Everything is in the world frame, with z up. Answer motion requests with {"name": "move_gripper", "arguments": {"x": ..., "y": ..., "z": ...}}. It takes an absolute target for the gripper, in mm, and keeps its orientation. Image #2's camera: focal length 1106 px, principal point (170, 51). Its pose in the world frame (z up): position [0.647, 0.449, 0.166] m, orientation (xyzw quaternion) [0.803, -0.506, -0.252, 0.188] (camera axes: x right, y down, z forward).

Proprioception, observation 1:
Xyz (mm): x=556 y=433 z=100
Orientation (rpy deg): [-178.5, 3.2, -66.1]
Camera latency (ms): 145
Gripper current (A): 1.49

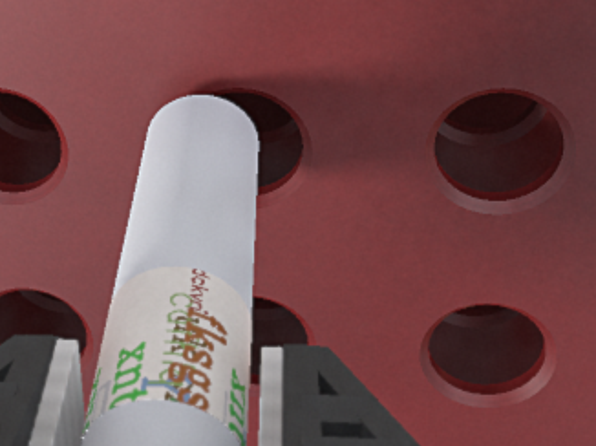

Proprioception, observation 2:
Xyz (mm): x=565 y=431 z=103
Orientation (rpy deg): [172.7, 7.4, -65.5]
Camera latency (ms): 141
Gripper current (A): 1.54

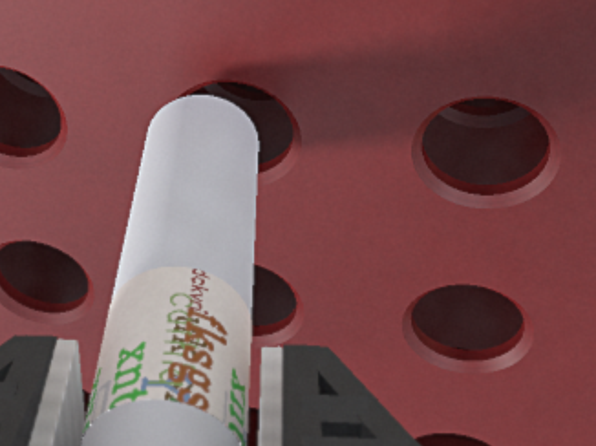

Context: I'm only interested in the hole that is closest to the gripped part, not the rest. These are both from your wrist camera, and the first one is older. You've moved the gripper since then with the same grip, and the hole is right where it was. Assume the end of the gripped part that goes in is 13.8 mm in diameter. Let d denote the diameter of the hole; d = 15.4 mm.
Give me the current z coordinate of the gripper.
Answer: 103 mm
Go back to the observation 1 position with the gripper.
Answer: {"name": "move_gripper", "arguments": {"x": 556, "y": 433, "z": 100}}
